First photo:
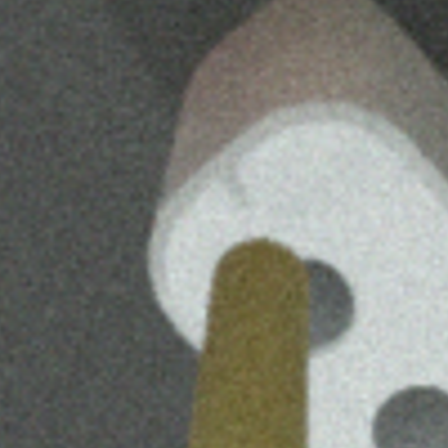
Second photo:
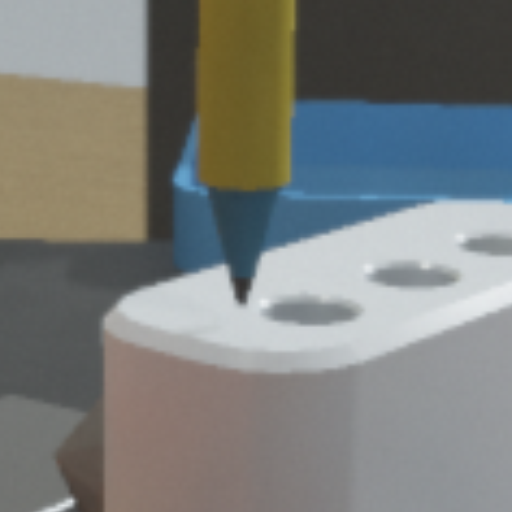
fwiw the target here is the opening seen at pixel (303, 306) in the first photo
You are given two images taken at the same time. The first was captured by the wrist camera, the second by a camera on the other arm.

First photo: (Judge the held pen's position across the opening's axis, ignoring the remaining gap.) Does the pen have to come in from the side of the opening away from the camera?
No
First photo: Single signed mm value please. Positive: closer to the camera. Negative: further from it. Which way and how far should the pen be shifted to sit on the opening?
-7.5
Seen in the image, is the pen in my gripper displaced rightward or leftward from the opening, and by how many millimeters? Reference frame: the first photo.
Leftward, 4.2 mm
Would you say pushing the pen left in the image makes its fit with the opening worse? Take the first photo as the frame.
Yes
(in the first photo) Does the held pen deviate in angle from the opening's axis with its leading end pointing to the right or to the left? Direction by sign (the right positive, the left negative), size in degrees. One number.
0
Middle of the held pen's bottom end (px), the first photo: (263, 240)
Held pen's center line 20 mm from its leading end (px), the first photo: (258, 312)
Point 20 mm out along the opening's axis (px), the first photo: (302, 383)
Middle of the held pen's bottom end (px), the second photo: (241, 304)
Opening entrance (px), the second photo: (308, 309)
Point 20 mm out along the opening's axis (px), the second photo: (314, 114)
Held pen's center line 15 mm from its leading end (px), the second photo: (244, 156)
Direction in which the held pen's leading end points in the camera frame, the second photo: [-0.03, 0.94, 0.34]
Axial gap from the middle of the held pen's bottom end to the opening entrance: 1.8 mm
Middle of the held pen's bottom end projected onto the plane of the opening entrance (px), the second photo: (241, 322)
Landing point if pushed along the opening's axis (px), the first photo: (263, 234)
